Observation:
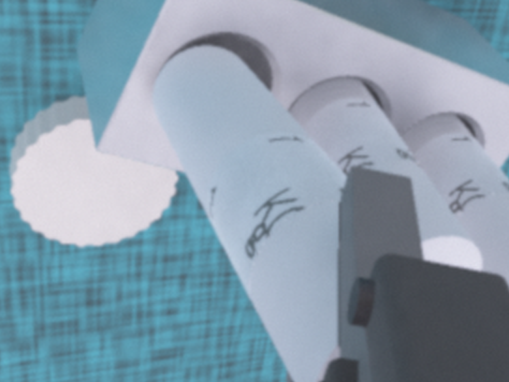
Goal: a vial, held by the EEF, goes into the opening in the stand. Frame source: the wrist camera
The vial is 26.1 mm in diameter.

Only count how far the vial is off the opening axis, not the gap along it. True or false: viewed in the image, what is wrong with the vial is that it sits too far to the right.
False

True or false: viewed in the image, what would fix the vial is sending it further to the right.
True

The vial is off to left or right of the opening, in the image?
Left

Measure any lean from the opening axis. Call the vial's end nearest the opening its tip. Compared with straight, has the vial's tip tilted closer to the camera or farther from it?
Farther from the camera.

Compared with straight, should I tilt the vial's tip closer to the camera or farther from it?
Closer to the camera.

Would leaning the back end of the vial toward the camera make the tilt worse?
Yes

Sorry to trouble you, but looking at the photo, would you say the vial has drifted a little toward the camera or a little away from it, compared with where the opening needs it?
toward

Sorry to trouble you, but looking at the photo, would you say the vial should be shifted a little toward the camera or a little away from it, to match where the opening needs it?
away

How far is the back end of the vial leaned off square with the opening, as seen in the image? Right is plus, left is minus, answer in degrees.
5.4°

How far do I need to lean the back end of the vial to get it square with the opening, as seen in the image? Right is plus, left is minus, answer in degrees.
-5.4°
